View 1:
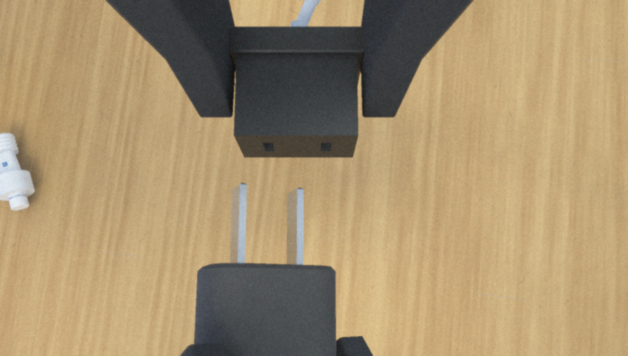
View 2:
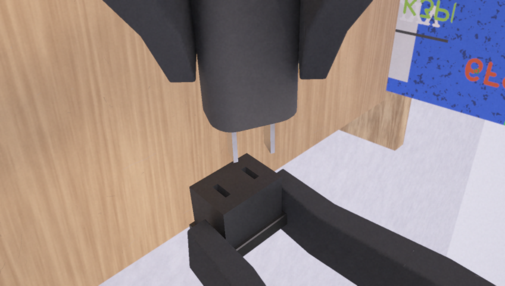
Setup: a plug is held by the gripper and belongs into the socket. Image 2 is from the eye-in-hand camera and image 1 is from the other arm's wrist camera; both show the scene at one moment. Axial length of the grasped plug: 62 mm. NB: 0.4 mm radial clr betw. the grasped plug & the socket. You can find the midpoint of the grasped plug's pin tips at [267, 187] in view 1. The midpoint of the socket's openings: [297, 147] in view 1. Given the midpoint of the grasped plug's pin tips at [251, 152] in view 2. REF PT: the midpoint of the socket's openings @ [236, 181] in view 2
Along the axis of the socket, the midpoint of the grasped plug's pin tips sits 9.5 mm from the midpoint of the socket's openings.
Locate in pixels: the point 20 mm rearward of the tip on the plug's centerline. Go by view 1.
[266, 281]
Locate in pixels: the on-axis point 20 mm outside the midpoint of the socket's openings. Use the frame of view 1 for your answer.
[296, 236]
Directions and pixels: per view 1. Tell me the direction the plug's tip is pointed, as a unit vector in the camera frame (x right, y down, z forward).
[0.00, -0.98, 0.22]
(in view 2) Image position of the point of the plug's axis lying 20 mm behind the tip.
[249, 101]
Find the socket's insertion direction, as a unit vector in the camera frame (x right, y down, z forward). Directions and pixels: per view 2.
[0.03, 0.79, 0.61]
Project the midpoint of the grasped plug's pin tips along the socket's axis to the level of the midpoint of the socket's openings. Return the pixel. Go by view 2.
[252, 174]
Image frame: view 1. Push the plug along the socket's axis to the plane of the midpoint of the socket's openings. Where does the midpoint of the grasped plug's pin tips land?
[268, 145]
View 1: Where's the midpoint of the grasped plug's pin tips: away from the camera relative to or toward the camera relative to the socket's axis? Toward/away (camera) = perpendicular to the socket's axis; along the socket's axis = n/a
toward
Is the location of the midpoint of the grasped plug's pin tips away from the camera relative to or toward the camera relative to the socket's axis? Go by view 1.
toward
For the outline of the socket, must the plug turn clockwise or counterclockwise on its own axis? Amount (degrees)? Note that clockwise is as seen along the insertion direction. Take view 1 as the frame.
23 degrees counterclockwise
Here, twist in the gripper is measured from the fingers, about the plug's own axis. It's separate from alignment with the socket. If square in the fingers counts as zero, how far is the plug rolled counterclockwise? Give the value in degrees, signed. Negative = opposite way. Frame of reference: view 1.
20
